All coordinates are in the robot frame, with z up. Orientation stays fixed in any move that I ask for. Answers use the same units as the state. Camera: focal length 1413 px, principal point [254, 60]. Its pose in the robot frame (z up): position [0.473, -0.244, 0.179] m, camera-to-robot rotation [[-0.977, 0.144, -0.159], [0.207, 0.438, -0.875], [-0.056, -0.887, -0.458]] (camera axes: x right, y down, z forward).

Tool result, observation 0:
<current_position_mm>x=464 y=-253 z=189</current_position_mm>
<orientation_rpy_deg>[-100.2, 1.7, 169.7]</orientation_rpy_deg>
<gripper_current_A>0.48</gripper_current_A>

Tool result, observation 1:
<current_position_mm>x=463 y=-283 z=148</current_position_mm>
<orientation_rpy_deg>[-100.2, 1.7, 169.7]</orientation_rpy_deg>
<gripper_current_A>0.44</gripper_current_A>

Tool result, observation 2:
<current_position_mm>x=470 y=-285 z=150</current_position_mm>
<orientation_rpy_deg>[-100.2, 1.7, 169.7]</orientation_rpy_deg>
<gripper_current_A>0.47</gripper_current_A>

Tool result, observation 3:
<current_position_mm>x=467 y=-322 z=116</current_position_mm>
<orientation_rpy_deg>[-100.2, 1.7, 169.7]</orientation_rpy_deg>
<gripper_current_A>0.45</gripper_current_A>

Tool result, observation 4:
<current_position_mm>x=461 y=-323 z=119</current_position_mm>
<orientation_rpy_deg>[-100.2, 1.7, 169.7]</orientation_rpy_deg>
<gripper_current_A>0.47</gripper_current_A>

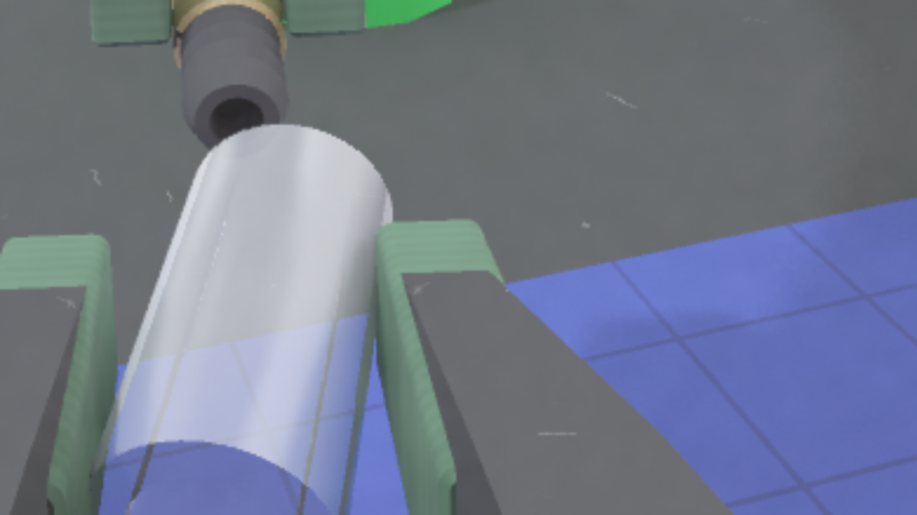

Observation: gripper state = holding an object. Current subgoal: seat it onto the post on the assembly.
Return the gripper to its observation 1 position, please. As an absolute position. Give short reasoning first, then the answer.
Now at x=461 y=-323 z=119
Move by x=2 y=40 z=29
x: 461 + 2 = 463
y: -323 + 40 = -283
z: 119 + 29 = 148
Answer: x=463 y=-283 z=148

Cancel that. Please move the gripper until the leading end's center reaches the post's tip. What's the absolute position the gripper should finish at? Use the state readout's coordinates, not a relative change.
x=462 y=-339 z=118

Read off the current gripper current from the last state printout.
0.47 A
